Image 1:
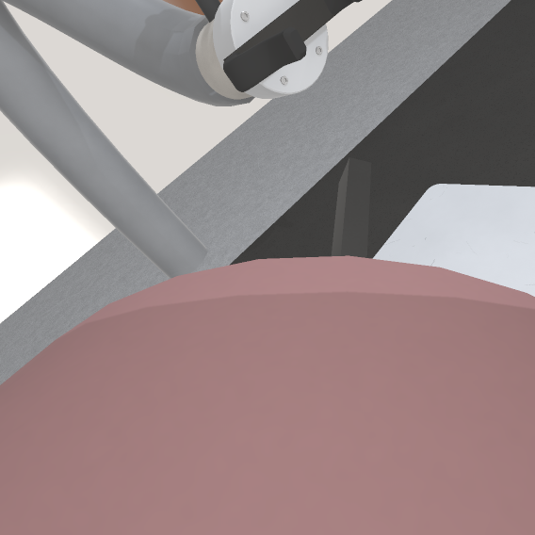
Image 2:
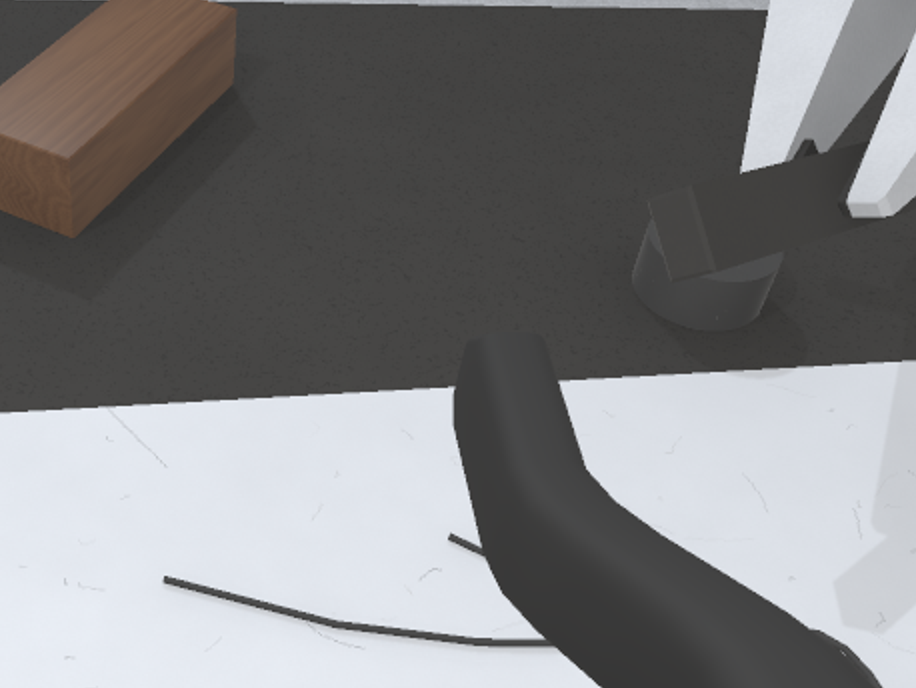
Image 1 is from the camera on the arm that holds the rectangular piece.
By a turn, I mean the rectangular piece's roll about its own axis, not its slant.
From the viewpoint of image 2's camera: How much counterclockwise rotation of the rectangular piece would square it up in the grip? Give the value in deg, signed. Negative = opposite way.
-15

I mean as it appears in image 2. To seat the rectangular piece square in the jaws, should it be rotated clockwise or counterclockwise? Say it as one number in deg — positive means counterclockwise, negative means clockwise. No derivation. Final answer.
-15
